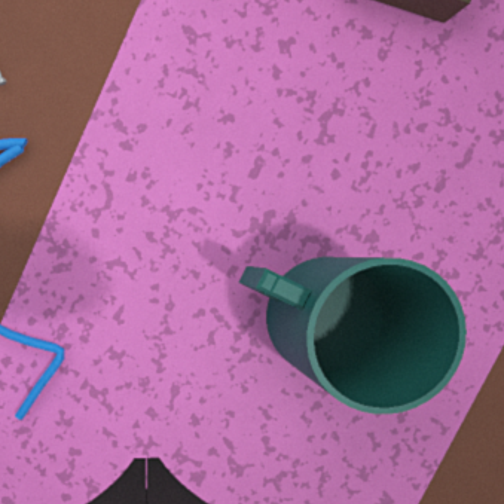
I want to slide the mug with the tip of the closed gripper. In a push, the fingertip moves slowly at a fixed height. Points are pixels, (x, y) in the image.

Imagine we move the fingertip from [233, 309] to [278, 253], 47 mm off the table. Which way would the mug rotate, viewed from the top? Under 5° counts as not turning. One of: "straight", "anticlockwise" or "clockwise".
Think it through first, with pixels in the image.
In the image, it goes mostly up.
The center of mass is at [338, 319]. Projected to the push's height, it's at [346, 322].
The push's line passes left of the center of mass.
Pushing up, left of the center of mass, turns it clockwise.
Answer: clockwise
